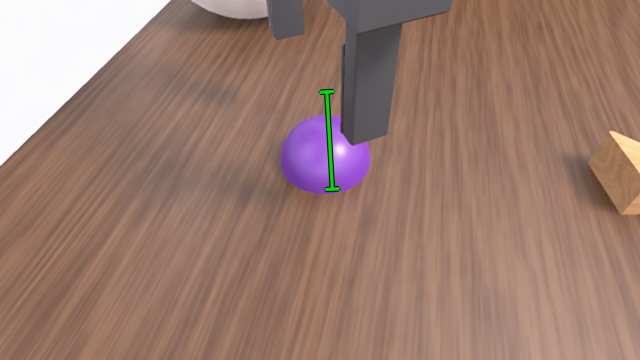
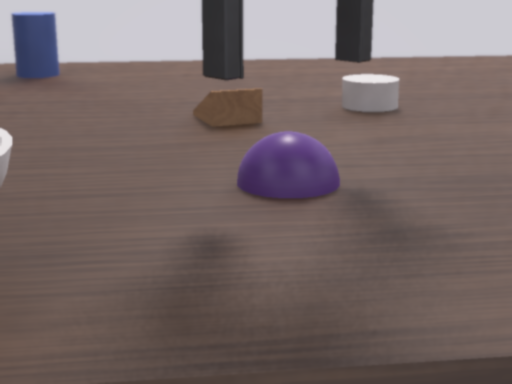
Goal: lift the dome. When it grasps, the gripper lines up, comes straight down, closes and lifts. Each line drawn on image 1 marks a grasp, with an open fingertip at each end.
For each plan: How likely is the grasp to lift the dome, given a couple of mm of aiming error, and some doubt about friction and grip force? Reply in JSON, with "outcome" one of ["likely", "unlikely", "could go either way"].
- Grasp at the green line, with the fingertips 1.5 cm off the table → {"outcome": "unlikely"}
